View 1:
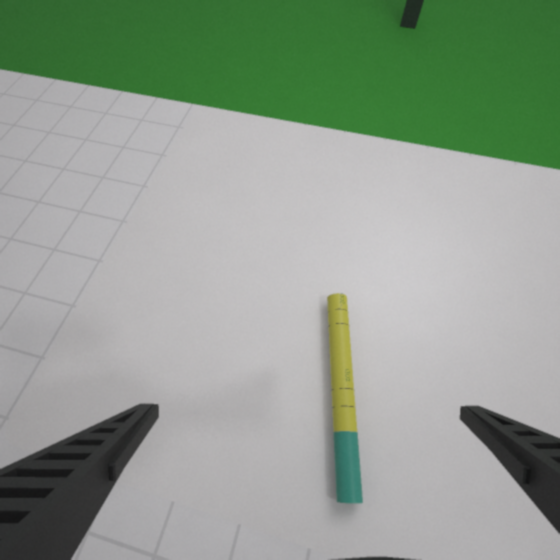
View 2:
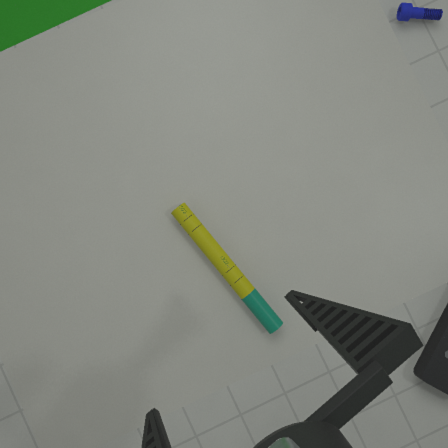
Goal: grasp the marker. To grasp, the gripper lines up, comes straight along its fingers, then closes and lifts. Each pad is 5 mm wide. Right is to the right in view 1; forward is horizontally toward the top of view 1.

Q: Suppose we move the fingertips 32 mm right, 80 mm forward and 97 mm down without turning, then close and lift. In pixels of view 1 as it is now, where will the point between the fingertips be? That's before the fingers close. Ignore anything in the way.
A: (340, 309)

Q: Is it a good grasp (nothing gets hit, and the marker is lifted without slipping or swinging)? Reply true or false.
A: false

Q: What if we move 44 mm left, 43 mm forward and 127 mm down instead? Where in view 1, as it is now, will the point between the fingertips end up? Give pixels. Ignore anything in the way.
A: (233, 373)

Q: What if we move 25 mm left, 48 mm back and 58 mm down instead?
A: (247, 546)

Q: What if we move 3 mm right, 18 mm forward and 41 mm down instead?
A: (307, 382)

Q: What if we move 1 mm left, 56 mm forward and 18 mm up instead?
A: (302, 250)

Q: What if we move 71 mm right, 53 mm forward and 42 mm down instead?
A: (434, 317)

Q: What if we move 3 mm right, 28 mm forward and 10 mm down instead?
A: (311, 343)
